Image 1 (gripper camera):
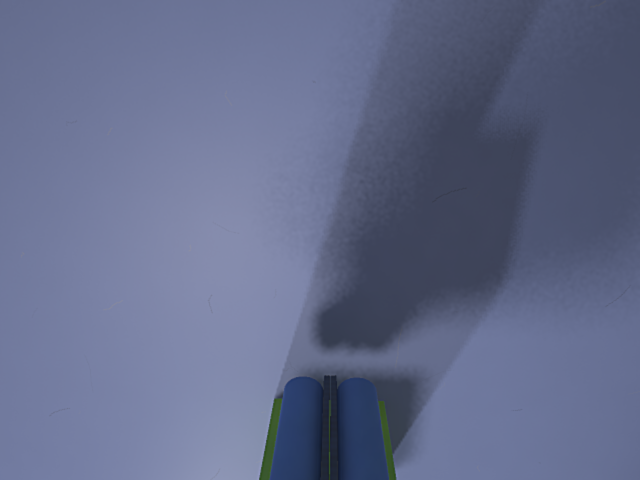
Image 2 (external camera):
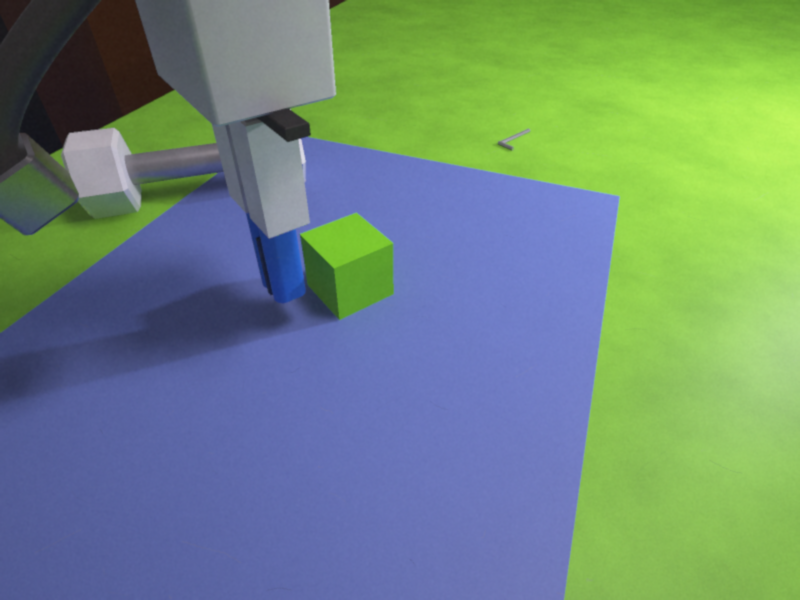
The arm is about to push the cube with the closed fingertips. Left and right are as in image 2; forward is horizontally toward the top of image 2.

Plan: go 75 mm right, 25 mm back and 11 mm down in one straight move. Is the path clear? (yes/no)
no
